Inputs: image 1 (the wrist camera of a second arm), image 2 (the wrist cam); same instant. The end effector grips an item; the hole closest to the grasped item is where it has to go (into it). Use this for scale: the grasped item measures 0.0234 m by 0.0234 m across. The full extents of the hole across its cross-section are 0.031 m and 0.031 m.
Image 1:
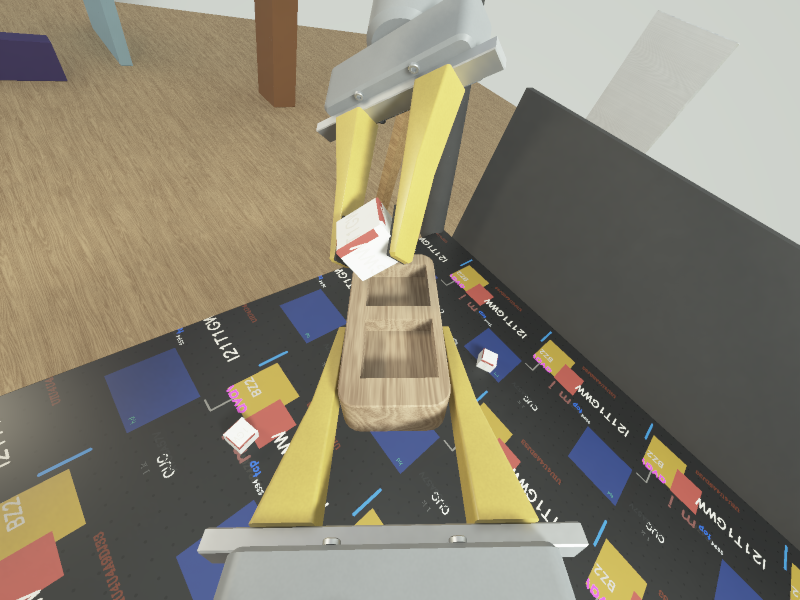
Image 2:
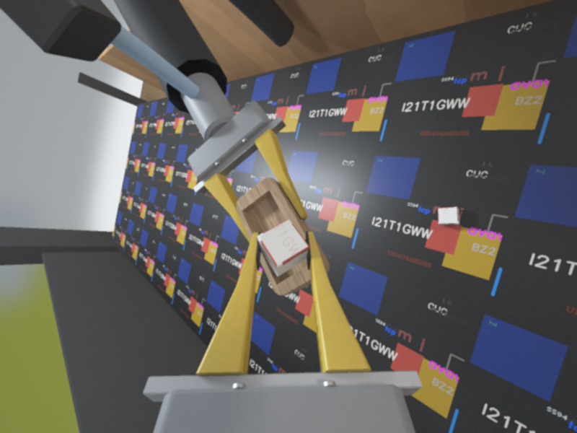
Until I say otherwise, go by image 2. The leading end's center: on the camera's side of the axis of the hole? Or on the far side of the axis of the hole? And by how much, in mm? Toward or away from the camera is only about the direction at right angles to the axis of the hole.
Camera's side, 7.7 mm
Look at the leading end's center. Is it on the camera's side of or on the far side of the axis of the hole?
Camera's side
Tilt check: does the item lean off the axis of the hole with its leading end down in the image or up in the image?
Down
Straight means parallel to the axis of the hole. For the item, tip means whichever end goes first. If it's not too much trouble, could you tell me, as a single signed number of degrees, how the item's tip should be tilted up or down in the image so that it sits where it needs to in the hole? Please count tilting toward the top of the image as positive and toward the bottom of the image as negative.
+20°
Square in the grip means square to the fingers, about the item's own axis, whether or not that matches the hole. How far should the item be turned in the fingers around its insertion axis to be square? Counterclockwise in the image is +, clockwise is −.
-32°
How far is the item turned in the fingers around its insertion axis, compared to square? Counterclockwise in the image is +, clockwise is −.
32°
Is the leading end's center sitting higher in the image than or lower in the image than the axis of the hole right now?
Higher
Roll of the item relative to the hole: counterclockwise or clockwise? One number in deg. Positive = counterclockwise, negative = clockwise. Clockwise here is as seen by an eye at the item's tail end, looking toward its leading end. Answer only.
+7
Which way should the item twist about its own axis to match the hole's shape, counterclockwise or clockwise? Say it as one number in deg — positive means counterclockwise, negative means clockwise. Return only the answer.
-7
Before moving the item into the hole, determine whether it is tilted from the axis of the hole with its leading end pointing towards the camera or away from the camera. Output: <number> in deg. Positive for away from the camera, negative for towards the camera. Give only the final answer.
+23
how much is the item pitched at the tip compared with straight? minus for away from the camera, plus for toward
-23°
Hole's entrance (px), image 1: x=397, y=283
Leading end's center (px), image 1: x=382, y=254
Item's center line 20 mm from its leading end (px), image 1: x=358, y=225
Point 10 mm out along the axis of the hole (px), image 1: x=398, y=268
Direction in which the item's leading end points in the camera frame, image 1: [0.49, 0.55, 0.67]
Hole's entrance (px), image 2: x=283, y=256
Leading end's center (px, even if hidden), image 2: x=283, y=253
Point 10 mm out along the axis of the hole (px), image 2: x=277, y=256
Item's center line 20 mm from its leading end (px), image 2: x=283, y=242
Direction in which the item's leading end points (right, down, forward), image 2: [-0.02, 0.50, 0.87]
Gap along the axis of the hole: 16.6 mm
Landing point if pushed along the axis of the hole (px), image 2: x=292, y=254
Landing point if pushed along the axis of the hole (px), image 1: x=383, y=280
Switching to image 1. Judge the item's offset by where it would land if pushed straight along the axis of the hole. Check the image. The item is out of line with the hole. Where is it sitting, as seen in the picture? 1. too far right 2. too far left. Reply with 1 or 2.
2
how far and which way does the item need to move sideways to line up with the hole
7.4 mm right
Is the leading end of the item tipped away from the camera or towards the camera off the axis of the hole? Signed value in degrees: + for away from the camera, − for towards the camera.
+4
